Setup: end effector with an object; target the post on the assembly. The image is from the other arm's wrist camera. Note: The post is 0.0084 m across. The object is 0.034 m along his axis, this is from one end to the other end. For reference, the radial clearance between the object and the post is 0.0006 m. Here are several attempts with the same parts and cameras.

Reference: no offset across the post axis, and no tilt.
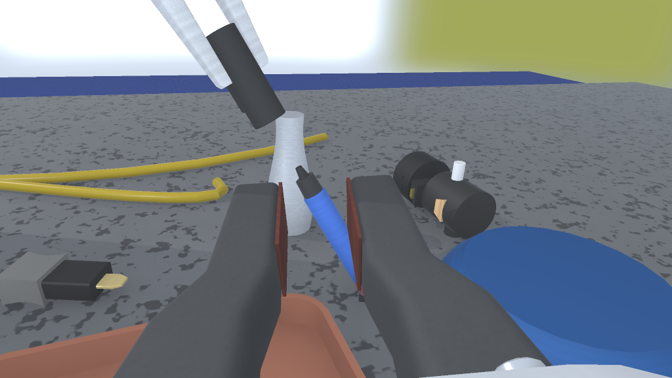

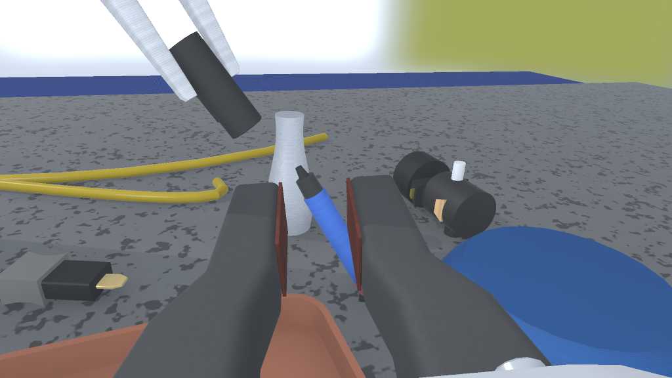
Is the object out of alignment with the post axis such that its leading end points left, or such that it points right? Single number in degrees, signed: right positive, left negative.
6

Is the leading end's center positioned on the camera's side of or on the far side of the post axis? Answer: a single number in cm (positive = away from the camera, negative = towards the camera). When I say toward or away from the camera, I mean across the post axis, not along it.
-0.36

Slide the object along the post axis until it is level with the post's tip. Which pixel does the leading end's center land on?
(279, 180)

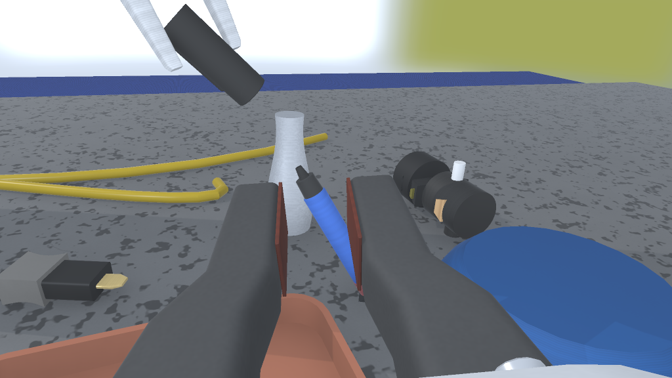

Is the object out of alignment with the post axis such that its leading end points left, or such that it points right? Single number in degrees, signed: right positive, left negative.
17

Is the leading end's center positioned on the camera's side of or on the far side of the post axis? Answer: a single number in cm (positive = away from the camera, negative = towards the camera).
0.17

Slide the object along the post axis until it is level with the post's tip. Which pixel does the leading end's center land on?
(296, 166)

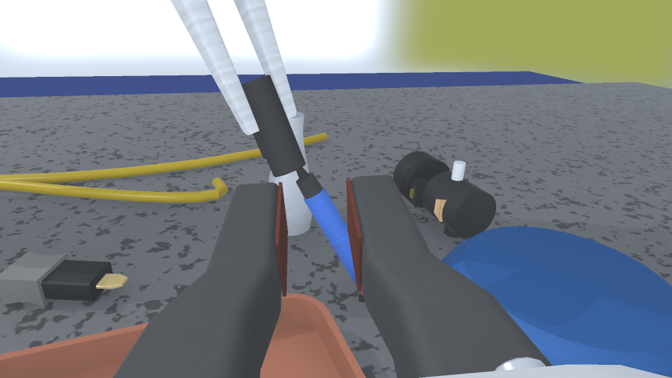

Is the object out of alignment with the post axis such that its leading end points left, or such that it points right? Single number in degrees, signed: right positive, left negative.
-9

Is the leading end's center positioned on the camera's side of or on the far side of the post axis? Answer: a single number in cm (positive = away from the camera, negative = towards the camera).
-0.31

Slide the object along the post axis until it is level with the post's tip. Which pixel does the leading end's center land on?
(291, 172)

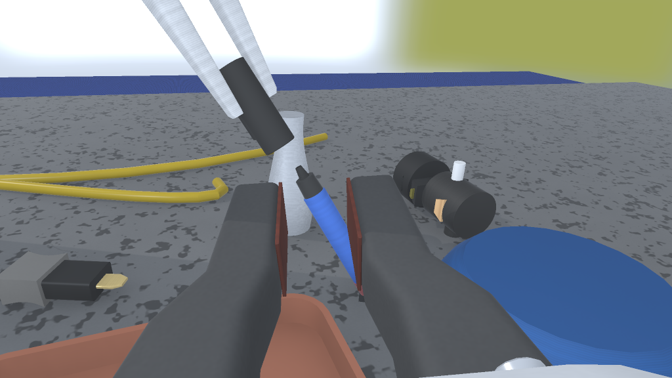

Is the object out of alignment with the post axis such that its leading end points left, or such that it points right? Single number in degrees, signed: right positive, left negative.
2

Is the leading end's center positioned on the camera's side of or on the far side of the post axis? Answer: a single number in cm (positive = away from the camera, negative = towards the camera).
0.39

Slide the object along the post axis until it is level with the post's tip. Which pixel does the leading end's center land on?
(293, 167)

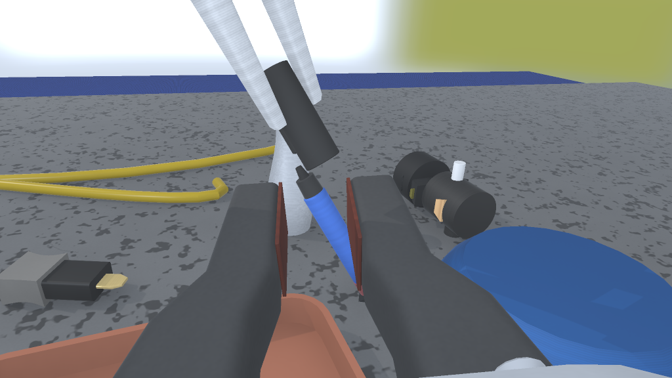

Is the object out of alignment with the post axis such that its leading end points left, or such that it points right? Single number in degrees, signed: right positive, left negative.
0

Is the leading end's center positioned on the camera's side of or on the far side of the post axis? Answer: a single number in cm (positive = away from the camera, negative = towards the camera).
-1.79

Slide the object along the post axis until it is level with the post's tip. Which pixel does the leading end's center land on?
(325, 164)

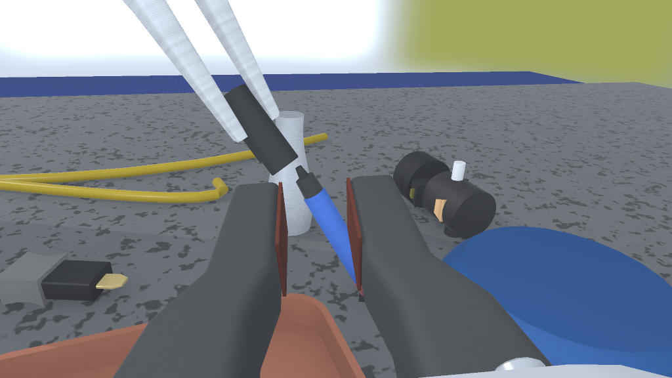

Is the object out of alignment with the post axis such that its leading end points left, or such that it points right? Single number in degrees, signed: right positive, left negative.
6

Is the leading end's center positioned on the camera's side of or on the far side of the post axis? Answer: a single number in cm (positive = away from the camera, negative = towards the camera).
0.60

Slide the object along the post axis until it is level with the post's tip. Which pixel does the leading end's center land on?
(287, 169)

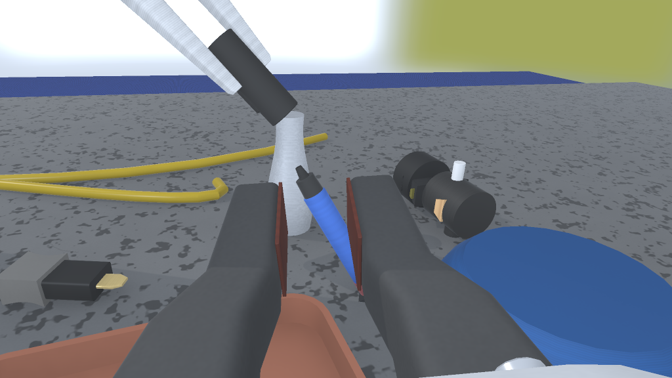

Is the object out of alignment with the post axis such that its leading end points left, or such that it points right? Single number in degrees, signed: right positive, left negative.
13

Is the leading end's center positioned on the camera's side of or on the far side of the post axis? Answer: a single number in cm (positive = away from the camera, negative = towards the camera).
0.30

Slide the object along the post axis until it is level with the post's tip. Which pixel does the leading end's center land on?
(310, 157)
